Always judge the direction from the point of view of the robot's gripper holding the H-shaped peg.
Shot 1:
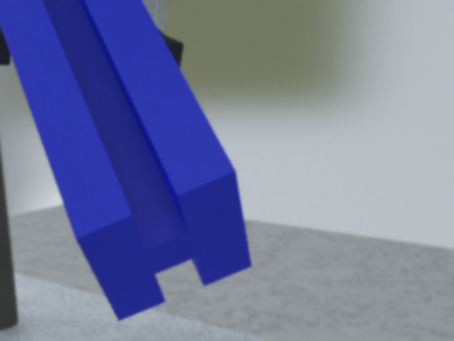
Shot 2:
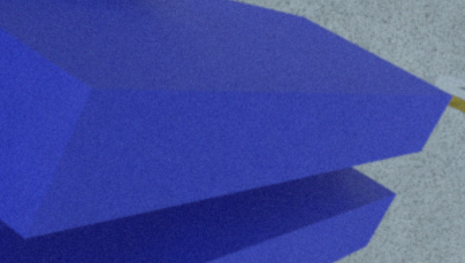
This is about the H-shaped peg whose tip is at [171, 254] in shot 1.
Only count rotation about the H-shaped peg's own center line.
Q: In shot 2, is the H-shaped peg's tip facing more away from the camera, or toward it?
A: away
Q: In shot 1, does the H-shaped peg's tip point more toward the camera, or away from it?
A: toward
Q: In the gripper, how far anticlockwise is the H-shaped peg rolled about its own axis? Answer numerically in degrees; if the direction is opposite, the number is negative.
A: -30
